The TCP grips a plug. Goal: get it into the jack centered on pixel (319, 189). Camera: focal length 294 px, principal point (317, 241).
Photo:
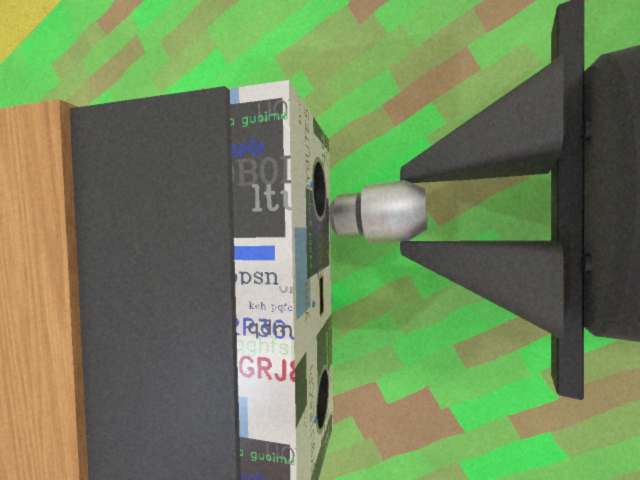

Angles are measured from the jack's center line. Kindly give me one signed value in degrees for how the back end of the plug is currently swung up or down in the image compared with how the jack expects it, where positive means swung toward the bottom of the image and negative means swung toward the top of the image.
-4°
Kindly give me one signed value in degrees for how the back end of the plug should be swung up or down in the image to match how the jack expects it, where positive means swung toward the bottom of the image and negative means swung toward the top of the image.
+4°
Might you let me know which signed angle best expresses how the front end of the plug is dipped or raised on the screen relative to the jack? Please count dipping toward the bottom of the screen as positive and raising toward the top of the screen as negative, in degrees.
+4°
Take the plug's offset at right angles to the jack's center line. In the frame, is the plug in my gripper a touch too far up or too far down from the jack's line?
down
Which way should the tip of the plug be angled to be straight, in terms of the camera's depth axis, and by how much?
Toward the camera, 8°
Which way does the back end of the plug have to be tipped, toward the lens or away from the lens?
Away from the lens
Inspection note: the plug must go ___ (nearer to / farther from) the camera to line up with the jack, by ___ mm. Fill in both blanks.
Nearer to, 20.6 mm
